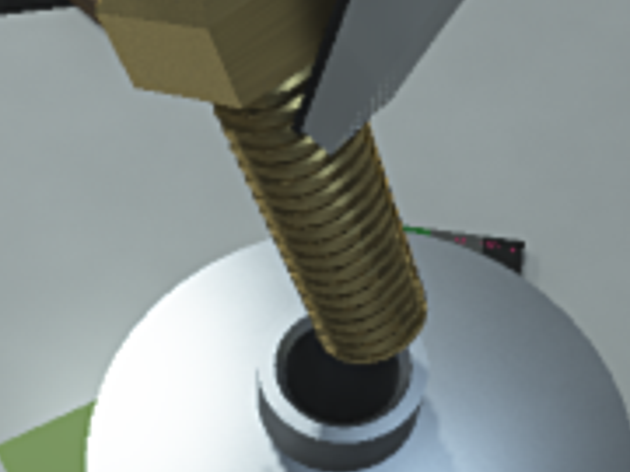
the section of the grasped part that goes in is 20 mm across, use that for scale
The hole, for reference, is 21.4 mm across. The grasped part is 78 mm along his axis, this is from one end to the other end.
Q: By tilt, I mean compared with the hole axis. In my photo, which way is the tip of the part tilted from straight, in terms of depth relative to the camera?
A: Toward the camera
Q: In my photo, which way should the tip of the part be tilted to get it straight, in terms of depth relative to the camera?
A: Away from the camera
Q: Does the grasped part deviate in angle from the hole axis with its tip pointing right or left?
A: Right
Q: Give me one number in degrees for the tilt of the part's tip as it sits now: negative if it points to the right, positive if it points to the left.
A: -20°
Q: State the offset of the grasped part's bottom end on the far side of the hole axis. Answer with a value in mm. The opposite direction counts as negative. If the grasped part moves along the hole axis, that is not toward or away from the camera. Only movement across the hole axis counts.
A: 2.1
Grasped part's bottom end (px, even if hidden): [373, 319]
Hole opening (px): [342, 365]
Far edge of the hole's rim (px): [351, 316]
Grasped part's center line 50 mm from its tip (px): [285, 96]
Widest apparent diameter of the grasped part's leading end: 107 px
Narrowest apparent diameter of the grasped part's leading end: 78 px
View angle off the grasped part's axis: 42°
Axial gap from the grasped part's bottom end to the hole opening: 13.6 mm
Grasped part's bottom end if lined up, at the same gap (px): [348, 326]
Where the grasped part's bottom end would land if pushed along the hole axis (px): [365, 359]
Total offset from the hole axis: 4.5 mm
